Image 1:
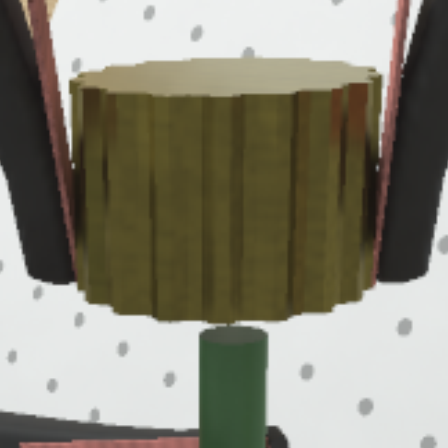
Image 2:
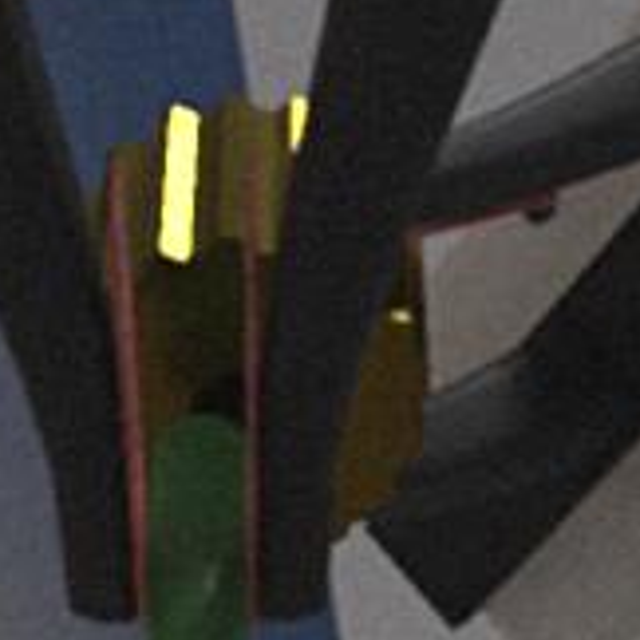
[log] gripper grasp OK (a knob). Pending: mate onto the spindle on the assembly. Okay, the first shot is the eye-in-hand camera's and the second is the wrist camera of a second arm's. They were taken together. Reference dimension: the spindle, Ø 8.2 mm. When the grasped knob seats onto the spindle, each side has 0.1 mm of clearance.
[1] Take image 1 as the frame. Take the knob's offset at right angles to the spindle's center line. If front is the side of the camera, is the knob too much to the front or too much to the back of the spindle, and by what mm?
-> Too much to the front, 3 mm.
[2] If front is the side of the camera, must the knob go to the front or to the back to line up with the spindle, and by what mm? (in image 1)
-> To the back, 3 mm.
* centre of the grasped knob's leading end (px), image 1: (223, 284)
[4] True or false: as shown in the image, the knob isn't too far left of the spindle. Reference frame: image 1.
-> False
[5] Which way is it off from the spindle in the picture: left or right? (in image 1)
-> Left
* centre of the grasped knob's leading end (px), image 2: (238, 413)
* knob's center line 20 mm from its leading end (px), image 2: (242, 284)
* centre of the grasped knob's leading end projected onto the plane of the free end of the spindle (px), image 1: (223, 341)
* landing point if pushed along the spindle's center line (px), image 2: (237, 460)
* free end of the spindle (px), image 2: (202, 454)
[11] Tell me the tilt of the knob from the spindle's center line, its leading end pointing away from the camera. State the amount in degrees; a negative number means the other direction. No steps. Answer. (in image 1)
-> 0
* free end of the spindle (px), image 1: (233, 334)
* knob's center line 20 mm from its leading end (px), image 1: (224, 101)
